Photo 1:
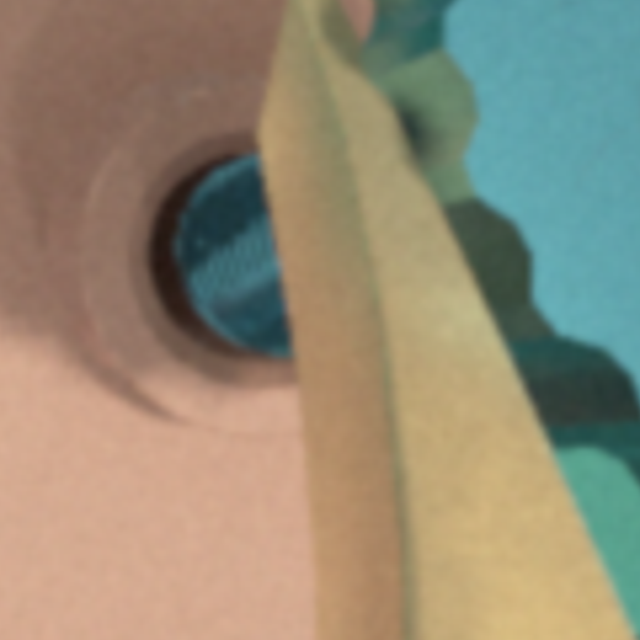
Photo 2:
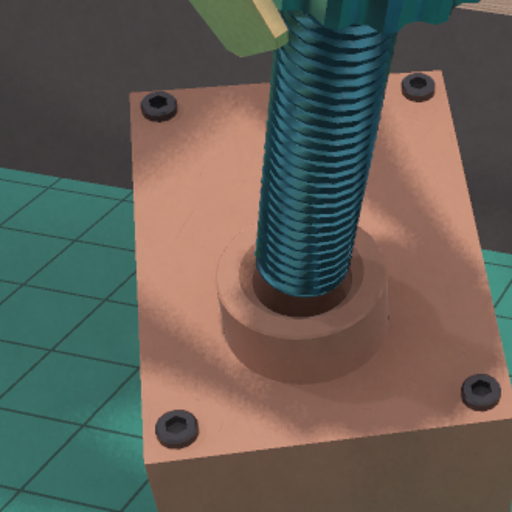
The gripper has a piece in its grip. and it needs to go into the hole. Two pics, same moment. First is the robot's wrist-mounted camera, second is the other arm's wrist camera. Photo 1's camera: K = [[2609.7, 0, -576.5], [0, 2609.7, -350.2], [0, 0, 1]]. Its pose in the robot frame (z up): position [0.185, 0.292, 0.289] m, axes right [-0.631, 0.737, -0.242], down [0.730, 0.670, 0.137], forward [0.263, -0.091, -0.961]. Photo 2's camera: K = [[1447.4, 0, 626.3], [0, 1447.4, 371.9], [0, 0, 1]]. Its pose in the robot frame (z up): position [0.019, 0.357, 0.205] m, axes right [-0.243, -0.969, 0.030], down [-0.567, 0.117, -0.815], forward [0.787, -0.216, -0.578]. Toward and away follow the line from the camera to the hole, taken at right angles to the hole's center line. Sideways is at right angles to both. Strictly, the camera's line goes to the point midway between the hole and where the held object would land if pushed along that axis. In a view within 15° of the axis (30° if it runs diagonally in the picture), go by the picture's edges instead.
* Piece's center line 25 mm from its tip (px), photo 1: [376, 226]
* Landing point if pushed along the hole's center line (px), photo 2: [304, 274]
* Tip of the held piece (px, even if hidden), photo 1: [273, 256]
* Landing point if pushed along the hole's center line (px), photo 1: [259, 250]
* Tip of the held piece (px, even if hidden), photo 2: [302, 259]

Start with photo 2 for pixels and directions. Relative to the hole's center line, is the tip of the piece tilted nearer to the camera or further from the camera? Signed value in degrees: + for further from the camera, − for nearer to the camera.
10

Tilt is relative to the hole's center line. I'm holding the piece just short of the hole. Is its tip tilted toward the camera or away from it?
Away from the camera.

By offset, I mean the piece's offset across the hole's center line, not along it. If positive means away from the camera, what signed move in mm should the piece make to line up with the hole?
+1 mm
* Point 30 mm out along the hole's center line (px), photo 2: [287, 143]
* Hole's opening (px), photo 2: [301, 271]
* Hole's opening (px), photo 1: [256, 260]

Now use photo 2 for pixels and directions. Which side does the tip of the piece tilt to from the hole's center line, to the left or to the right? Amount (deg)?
8° left

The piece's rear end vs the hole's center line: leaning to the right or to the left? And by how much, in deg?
8° right

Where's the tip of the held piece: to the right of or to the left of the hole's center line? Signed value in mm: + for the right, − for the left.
0
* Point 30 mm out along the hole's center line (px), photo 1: [379, 318]
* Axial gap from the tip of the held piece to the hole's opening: 4 mm
